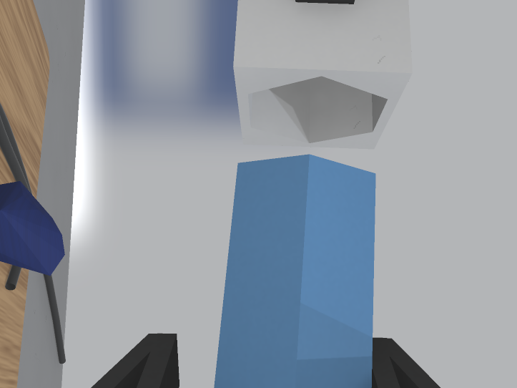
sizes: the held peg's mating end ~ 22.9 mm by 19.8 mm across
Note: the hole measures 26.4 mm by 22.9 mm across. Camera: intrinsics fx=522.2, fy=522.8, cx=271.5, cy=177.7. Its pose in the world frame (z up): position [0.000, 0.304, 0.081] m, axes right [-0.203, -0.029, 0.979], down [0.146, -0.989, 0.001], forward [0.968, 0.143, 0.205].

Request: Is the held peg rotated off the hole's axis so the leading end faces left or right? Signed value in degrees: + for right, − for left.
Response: 2.4
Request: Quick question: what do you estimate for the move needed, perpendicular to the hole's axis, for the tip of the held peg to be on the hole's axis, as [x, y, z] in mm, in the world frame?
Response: [6.4, -1.4, 3.3]
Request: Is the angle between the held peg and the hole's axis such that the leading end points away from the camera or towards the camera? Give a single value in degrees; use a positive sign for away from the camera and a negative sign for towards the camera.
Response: -0.7
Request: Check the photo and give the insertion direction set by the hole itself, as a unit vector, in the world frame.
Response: [0.17, 0.98, 0.10]
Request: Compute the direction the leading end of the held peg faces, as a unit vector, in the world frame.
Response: [0.14, 0.98, 0.14]
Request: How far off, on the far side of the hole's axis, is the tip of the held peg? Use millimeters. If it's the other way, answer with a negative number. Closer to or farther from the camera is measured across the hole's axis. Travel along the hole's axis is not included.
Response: -7.2
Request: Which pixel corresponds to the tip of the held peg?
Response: (304, 180)
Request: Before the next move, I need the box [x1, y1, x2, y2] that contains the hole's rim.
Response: [248, 78, 385, 142]
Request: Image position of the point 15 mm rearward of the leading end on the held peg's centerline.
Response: (297, 278)
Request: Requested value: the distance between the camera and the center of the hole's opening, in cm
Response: 9.3 cm
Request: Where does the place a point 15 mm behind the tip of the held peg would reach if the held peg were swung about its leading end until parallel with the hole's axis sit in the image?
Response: (302, 278)
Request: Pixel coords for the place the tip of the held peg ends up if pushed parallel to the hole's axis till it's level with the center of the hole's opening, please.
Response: (305, 94)
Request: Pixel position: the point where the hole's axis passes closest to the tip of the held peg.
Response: (313, 194)
